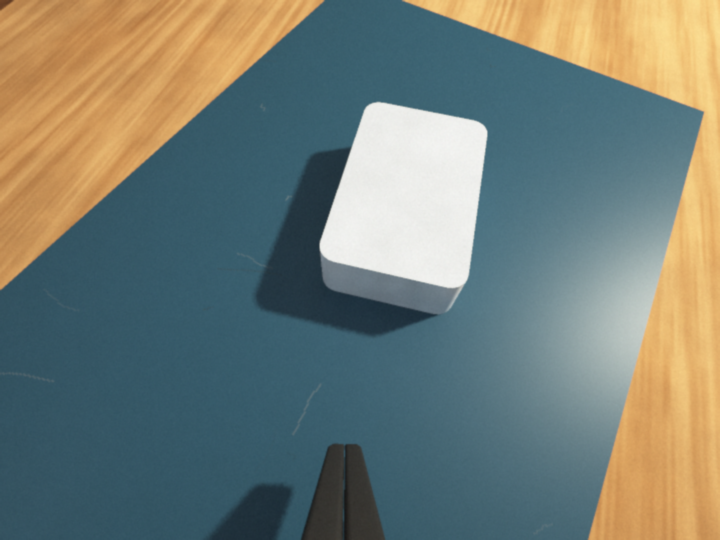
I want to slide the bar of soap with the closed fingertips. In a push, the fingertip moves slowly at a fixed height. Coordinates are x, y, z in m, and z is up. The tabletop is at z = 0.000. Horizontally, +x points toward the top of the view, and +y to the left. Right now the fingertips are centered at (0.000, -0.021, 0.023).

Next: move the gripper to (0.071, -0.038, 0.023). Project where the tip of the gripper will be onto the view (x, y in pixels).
(390, 261)

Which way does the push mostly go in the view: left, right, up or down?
up

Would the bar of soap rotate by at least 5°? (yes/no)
no

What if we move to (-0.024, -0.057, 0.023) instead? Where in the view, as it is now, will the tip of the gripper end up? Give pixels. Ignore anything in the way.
(462, 536)

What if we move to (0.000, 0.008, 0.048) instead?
(240, 440)

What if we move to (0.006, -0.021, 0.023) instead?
(344, 429)
